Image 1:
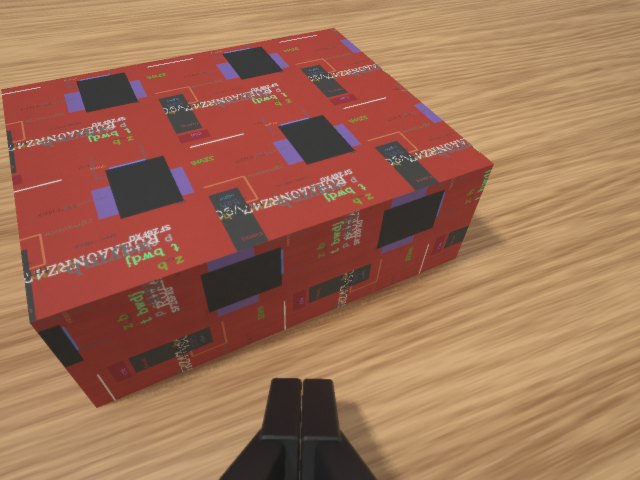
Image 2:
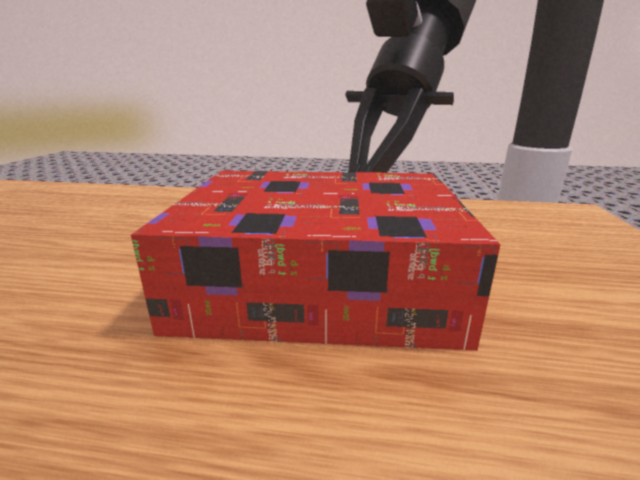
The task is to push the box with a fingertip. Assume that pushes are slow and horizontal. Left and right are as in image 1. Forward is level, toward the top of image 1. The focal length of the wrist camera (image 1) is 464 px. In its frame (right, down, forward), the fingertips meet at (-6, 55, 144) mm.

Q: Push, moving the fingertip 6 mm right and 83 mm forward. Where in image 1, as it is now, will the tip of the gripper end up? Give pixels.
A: (320, 226)

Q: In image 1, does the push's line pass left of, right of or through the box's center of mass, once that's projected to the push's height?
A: Right of it

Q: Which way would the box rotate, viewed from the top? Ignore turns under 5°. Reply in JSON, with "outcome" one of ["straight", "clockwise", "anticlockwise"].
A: {"outcome": "anticlockwise"}

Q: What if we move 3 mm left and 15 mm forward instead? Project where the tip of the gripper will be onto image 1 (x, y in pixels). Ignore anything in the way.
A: (293, 372)

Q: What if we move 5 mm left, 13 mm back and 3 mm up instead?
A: (282, 458)

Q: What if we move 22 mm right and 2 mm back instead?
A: (372, 426)

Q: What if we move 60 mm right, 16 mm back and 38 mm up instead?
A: (561, 427)

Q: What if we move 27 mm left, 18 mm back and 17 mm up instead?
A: (194, 460)
